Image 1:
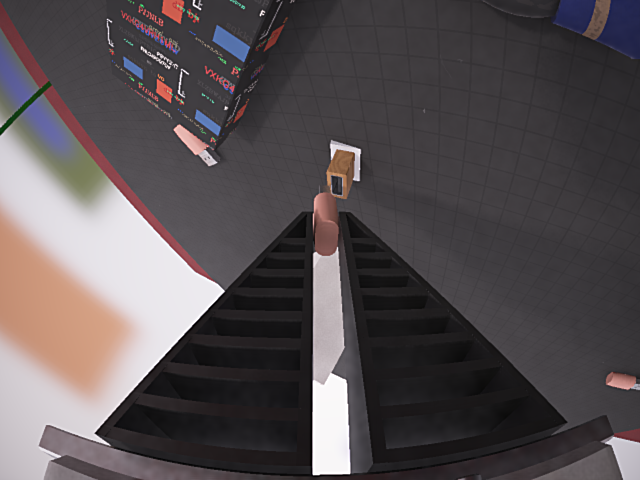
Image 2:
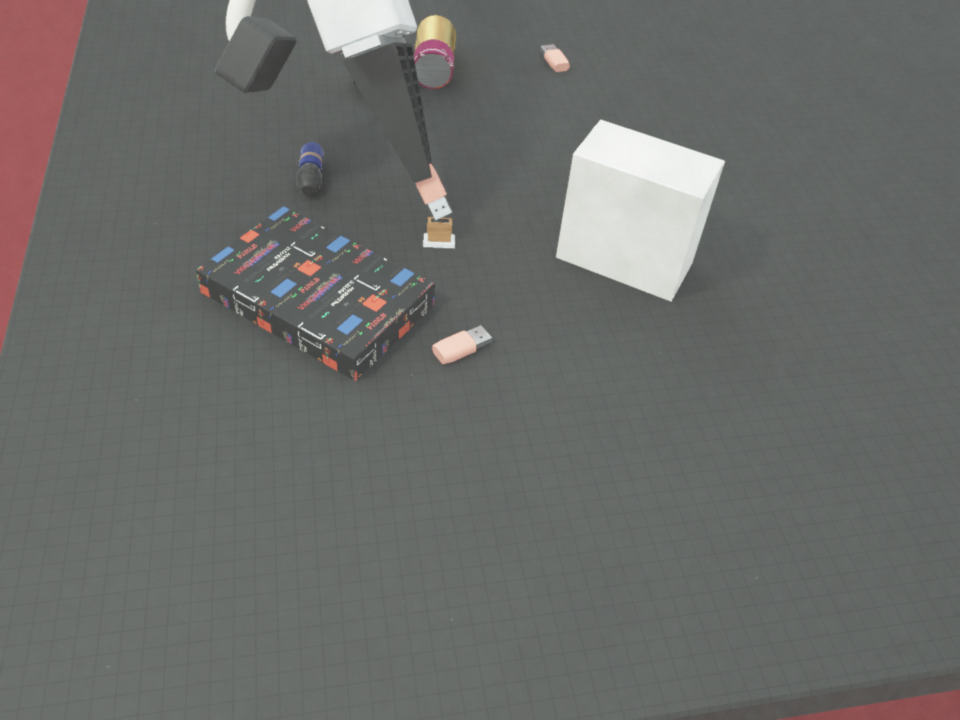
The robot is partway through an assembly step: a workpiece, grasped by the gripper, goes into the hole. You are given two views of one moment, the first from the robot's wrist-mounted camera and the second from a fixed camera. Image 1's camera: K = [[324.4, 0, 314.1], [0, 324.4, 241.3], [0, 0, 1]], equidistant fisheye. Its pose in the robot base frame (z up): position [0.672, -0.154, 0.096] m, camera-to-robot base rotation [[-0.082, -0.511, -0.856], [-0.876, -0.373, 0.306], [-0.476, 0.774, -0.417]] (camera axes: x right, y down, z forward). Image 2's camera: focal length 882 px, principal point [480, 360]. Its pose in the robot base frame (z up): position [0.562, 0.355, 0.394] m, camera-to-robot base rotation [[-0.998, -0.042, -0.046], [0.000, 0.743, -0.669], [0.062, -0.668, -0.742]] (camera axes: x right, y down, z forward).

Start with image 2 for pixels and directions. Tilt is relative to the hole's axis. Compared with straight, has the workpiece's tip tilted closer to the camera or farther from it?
Closer to the camera.
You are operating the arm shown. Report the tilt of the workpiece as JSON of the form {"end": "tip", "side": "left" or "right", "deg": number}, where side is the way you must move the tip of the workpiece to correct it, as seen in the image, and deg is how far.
{"end": "tip", "side": "left", "deg": 28}
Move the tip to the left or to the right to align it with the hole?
left
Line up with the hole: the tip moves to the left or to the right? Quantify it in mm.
3 mm left
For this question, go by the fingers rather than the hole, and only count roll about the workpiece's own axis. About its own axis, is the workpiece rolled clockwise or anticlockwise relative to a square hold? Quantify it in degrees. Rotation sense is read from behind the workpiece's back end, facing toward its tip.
2° clockwise
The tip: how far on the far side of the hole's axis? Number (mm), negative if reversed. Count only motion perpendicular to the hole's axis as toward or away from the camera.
-4
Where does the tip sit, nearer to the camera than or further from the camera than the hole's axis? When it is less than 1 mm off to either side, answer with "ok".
nearer
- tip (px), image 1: [323, 198]
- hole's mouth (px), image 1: [337, 185]
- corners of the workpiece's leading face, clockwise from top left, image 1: [319, 184], [329, 185], [328, 210], [318, 210]
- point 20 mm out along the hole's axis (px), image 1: [322, 222]
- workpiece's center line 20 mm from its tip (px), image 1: [325, 219]
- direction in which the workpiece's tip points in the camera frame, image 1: [0.00, -0.51, 0.86]
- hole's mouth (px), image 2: [439, 220]
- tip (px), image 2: [444, 215]
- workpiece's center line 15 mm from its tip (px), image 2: [434, 195]
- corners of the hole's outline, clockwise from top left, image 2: [430, 218], [449, 219], [448, 222], [430, 221]
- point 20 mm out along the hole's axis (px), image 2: [440, 193]
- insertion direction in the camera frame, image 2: [-0.06, 0.79, 0.61]
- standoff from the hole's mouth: 6 mm
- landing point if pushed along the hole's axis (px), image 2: [443, 223]
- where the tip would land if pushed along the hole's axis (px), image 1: [327, 187]
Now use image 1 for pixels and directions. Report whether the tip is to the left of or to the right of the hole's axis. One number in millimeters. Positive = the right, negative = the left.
-3
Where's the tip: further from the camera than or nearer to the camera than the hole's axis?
further
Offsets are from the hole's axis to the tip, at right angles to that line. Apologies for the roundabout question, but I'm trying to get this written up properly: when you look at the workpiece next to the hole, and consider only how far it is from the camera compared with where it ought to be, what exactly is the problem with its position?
It's too far from the camera
